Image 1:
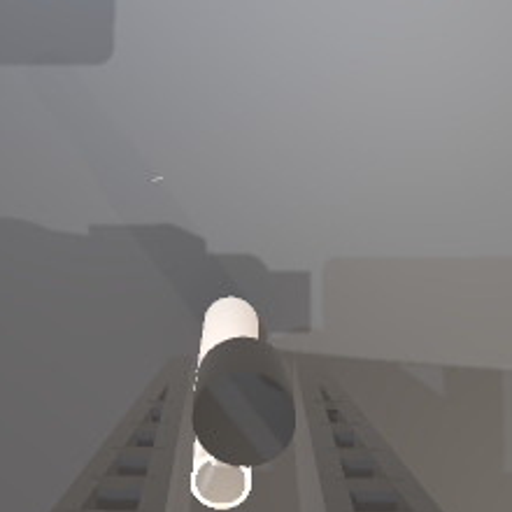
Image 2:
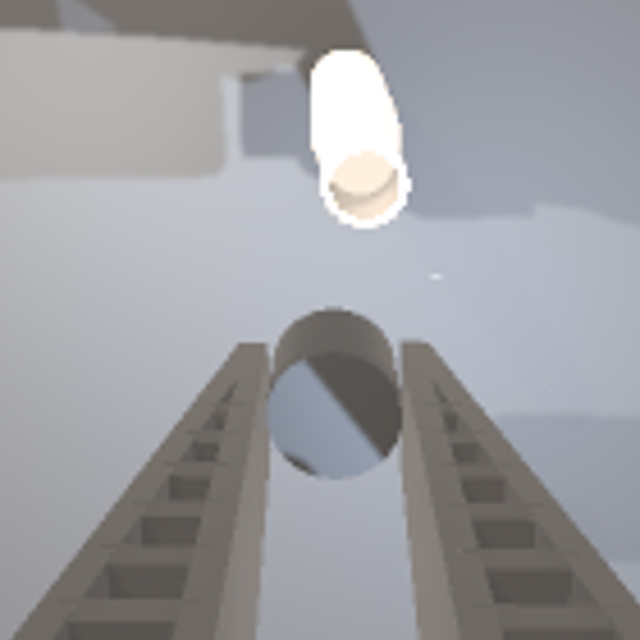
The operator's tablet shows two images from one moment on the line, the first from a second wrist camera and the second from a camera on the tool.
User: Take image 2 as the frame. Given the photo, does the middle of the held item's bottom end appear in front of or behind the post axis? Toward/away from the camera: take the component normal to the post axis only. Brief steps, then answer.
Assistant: Image 2: leading end at (333, 366), post at (365, 185)
Image 1: leading end at (243, 380), post at (220, 481)
Let g be the gap along the axis, d the offset away from image 2's camera, and s the offset to the right in image 2
s ≈ -7.5 mm
In image 2 it looks 25.7 mm out along the axis: 0.23 g + 0.97 d + 0.08 s = 25.7
In image 1 it looks -19.4 mm out along the axis: 0.47 g - 0.87 d + 0.15 s = -19.4
Solving: g = 7.9 mm, d = 25.3 mm
Answer: behind
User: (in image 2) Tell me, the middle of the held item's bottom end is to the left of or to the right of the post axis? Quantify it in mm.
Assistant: 7.5 mm left
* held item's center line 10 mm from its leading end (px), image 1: (243, 401)
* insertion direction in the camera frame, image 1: [0.09, -0.24, 0.97]
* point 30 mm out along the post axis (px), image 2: (375, 238)
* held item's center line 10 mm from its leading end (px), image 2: (333, 393)
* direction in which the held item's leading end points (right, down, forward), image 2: [0.08, -0.23, 0.97]
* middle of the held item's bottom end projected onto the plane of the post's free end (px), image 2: (332, 348)
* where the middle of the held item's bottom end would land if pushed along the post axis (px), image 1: (243, 365)
